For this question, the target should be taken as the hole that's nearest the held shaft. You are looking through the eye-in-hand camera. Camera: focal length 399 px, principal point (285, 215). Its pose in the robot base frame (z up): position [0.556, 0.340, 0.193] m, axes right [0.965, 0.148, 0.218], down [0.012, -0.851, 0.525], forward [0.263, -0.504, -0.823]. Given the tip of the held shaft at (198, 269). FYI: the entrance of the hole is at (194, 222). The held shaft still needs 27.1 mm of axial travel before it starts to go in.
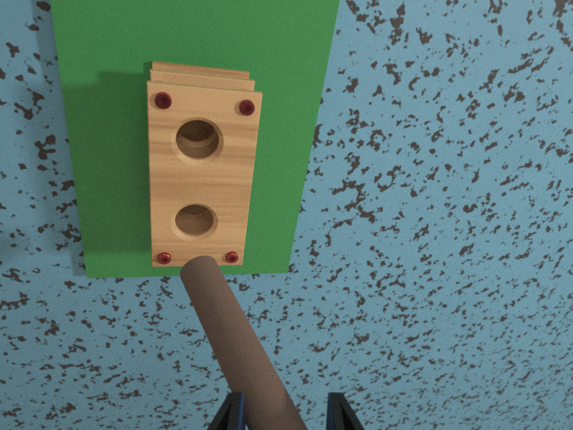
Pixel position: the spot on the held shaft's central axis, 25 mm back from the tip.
(223, 320)

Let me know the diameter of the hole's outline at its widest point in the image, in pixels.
39

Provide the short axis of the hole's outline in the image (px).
32

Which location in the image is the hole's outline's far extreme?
(195, 238)

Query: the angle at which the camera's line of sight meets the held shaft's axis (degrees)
51

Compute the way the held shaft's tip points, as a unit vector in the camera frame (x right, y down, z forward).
[-0.48, -0.61, 0.63]

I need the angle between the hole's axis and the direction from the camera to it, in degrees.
33

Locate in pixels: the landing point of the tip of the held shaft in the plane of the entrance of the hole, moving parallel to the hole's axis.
(196, 230)

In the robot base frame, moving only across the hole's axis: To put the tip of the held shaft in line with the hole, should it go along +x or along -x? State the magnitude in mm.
0.8 mm -x

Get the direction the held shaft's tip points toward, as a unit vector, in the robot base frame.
[-0.31, 0.13, -0.94]

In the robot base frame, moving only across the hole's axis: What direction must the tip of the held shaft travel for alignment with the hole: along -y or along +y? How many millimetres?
3.7 mm +y

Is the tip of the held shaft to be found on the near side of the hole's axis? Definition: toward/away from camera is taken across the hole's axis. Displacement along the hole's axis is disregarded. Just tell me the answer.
No

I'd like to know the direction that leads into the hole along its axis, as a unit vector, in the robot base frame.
[0.00, 0.00, -1.00]

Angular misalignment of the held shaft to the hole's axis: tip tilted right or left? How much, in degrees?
17° left

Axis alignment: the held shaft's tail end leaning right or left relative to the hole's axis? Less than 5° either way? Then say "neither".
Right

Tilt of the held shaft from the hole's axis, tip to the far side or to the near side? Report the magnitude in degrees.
9° to the near side

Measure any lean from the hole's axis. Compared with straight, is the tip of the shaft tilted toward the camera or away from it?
The tip is tilted 9° toward the camera.
